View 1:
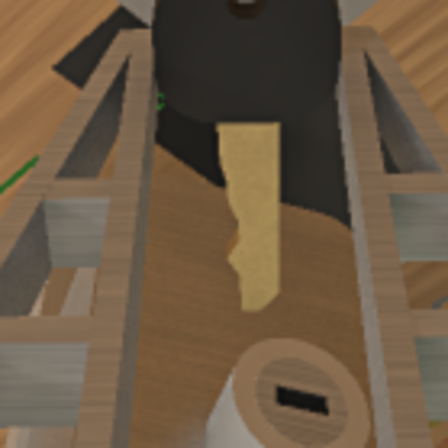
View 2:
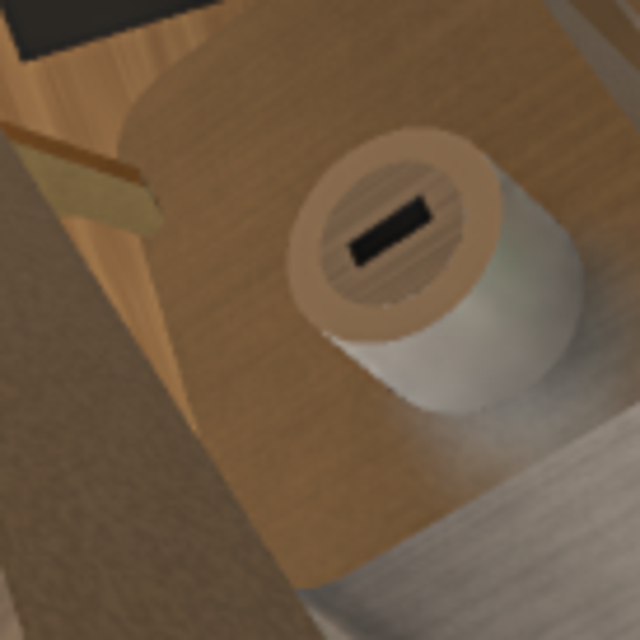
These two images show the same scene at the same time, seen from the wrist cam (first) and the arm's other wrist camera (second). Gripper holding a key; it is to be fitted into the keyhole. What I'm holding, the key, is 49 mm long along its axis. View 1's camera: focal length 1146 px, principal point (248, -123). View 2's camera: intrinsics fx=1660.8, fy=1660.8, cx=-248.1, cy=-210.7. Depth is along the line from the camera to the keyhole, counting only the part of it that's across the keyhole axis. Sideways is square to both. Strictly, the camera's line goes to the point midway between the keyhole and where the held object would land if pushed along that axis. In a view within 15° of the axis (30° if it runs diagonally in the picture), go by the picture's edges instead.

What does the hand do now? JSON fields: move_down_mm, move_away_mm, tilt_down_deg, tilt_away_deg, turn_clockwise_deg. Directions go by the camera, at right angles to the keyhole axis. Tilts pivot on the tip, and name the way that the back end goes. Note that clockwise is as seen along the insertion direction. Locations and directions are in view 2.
{"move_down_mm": -10.9, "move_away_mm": -4.6, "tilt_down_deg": -19, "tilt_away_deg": -7, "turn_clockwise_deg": 0}
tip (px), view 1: (250, 303)
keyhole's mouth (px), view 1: (301, 400)
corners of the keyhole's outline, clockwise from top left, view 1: (274, 385), (327, 396), (328, 416), (275, 404)
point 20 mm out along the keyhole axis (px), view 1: (360, 295)
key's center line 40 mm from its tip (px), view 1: (246, 33)
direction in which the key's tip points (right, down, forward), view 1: [0.01, 0.88, 0.48]
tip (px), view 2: (154, 219)
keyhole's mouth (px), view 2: (389, 232)
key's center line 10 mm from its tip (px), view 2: (40, 180)
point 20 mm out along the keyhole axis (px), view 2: (228, 92)
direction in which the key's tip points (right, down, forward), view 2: [0.92, 0.35, 0.20]
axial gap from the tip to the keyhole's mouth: 0.0141 m
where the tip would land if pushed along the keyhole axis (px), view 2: (267, 310)
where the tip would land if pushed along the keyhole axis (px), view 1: (213, 378)

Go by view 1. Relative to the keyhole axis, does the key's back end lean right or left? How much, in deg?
left, 18°
